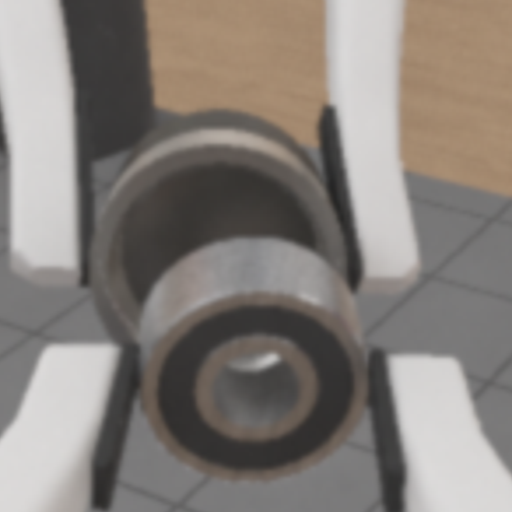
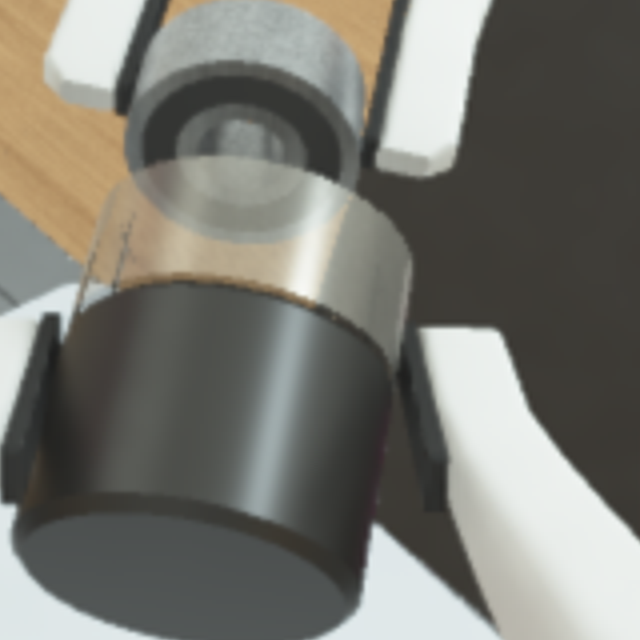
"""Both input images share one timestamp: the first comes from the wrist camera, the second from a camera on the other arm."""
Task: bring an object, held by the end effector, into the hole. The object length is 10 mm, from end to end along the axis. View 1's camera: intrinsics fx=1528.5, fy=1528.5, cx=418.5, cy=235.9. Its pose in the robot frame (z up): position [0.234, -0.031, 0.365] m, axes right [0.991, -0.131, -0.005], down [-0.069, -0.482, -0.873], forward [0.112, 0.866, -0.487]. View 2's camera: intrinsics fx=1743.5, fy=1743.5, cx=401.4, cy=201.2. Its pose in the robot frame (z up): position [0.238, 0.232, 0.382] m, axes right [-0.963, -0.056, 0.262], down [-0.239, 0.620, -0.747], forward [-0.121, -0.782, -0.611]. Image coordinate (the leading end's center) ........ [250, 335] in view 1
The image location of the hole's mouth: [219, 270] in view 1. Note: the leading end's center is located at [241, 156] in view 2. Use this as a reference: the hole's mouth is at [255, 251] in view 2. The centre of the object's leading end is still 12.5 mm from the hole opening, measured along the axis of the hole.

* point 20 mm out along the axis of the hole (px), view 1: [218, 317]
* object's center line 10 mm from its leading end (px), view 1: [256, 387]
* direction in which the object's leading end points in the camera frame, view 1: [-0.15, -0.45, 0.88]
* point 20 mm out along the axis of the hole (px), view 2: [292, 77]
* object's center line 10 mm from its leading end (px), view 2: [252, 92]
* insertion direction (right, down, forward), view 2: [-0.13, 0.81, -0.57]
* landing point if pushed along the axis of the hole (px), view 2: [216, 267]
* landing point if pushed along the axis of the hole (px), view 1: [248, 304]
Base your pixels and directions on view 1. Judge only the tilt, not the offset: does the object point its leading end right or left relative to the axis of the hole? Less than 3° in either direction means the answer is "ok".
ok
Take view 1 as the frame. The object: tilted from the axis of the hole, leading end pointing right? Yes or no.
no
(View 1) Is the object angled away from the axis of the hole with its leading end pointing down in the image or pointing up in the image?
up
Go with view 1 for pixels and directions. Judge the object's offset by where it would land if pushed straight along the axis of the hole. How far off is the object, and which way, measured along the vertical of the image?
4 mm toward the bottom
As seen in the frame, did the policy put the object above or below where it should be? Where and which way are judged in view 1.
Below
